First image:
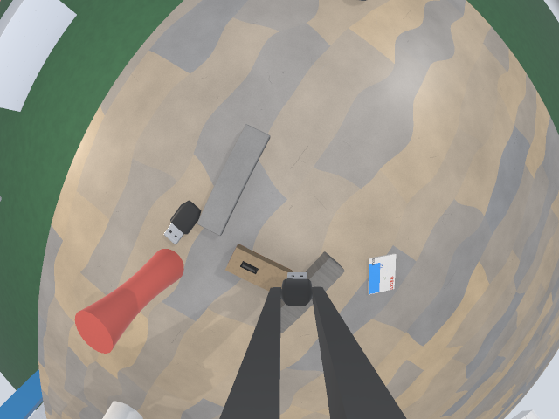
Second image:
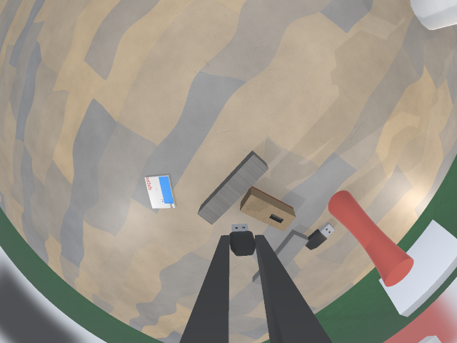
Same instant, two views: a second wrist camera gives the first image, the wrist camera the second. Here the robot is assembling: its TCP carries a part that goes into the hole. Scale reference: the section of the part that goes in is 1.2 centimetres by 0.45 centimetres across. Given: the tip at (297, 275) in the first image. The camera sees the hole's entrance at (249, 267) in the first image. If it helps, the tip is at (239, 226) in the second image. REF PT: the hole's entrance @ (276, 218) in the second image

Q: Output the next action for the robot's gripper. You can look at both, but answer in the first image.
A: Swing the part's back end 10 degrees to the right and 5 degrees nearer to the camera, pivoting on its tip. Turn it 28 degrees clockwise, as seen from its back end. Move the part 30 mm to the left and 6 mm nearer to the camera. Then guide it straight in.

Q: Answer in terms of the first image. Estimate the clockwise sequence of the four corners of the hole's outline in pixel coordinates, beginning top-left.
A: (242, 260), (258, 268), (255, 274), (239, 266)

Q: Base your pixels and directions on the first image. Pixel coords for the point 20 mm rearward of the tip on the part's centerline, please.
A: (296, 290)

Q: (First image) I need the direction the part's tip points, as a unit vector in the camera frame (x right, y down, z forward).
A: [0.07, -0.16, 0.99]

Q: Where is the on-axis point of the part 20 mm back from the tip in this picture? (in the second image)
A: (242, 241)

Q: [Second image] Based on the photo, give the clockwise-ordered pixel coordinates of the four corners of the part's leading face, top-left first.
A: (231, 224), (247, 223), (246, 228), (231, 229)

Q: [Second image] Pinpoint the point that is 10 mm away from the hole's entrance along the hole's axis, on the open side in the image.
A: (277, 225)

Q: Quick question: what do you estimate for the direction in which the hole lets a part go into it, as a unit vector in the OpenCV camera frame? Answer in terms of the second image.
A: [0.09, -0.38, 0.92]

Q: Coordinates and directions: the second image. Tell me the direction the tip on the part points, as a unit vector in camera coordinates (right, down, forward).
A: [-0.07, -0.28, 0.96]

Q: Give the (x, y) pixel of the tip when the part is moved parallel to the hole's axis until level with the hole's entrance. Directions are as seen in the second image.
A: (240, 215)

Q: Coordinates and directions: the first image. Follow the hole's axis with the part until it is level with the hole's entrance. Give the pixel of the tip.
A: (294, 269)

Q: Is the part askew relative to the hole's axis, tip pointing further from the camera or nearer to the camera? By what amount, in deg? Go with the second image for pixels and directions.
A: 5 degrees further
